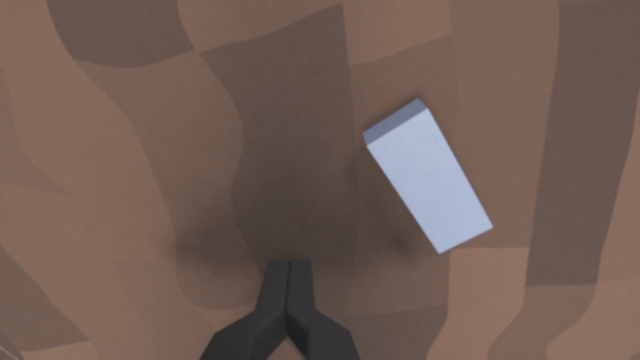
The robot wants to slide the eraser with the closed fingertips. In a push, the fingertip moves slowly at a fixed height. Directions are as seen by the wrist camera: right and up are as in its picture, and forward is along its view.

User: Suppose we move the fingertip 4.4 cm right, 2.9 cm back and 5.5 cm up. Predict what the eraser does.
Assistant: It slides, and turns clockwise by about 45° (seen from above).
